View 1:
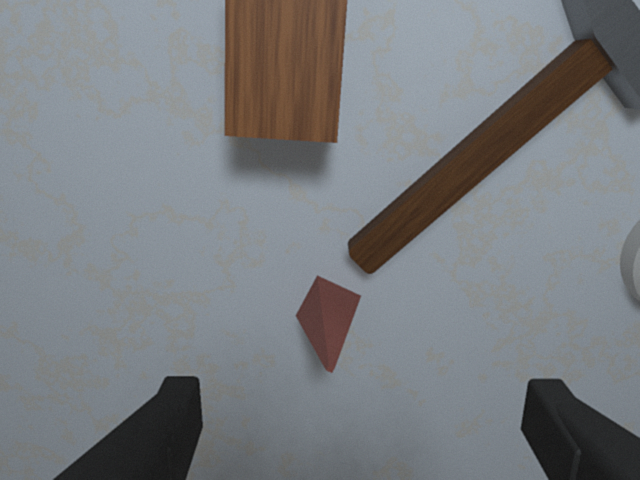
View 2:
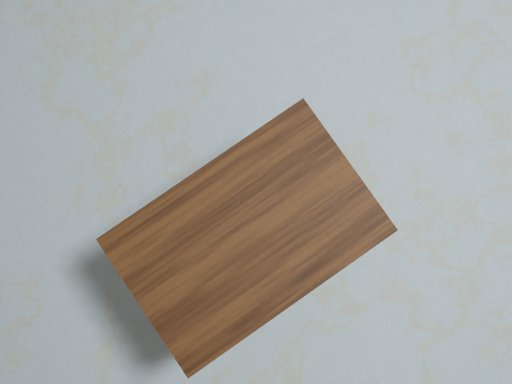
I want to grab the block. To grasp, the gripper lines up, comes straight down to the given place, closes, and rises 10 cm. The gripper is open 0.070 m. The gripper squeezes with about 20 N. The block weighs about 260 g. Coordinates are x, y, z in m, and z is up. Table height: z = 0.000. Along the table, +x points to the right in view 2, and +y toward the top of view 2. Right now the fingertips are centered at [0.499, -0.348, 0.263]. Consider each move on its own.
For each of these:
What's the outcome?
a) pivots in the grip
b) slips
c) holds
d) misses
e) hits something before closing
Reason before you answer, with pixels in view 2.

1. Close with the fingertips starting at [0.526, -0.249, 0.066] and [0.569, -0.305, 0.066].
Open fingertips: [201, 163] and [311, 306]
Their height above the table: 0.066 m
Way in: clear.
The fingers overlap it by 0.008 m from their tips.
Width at the pads: 0.061 m
Once gripped, the pads press on it head-on.
Weight: about 260 g
Center of mass: [248, 235], 0.003 m horizontally from the middle of where it's gripped
The pads can hold that.
Answer: c

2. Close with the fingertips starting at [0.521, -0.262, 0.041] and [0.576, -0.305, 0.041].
Open fingertips: [195, 199] and [321, 299]
Their height above the table: 0.041 m
Way in: a finger hits the block at [161, 195].
Answer: e
